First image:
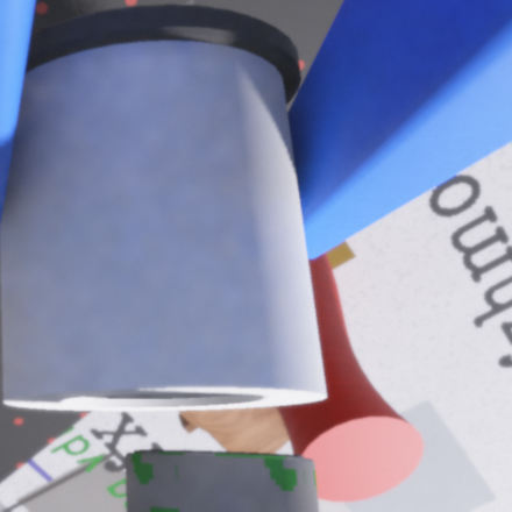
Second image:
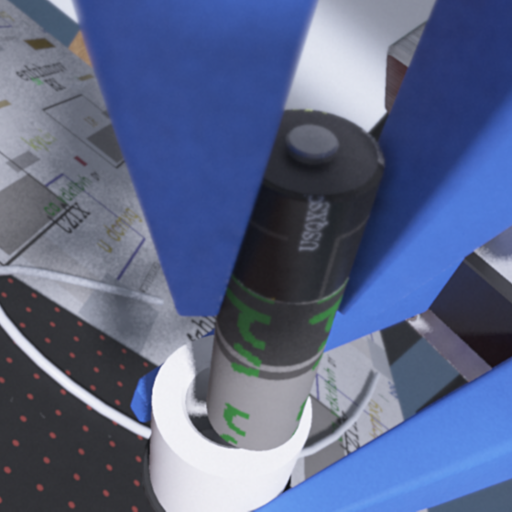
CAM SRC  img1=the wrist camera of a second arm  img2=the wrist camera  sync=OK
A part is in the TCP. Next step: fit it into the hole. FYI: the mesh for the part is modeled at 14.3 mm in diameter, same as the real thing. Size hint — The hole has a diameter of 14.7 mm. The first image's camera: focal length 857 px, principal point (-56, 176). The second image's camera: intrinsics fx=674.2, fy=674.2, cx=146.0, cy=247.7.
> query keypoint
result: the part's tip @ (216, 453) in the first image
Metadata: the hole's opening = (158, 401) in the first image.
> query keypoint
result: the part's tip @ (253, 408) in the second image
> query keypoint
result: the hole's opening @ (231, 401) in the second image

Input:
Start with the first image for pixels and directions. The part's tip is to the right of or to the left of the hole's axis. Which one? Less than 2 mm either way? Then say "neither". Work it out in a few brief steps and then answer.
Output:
Leading end at (216, 453), hole at (158, 401)
Gap along the axis ≈ 4.0 mm
Pushed straight in, it lands at (211, 400)
Its miss has a component of 53.1 px to the right
Scale that way ≈ 12.75 px/mm
Offset = 53.1 / 12.75 = 4.2 mm
Final answer: Right
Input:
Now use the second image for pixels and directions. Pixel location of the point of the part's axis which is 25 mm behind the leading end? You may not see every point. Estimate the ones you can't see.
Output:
(275, 307)
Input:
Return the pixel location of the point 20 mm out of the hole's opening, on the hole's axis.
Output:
(247, 331)
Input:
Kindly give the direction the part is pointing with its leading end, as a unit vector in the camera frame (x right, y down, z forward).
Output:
[0.01, 0.68, 0.74]
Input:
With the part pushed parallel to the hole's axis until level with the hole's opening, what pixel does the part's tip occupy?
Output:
(249, 420)
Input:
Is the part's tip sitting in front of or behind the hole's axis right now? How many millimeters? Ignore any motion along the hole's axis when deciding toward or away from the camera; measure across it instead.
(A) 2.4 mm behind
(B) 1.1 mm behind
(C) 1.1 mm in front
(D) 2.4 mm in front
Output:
D
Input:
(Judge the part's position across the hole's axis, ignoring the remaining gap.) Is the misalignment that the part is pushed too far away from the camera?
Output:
No
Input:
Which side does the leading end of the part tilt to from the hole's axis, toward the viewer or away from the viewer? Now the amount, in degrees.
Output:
1 degree toward
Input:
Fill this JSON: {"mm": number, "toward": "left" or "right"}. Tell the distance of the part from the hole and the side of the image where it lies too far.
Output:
{"mm": 3.5, "toward": "right"}
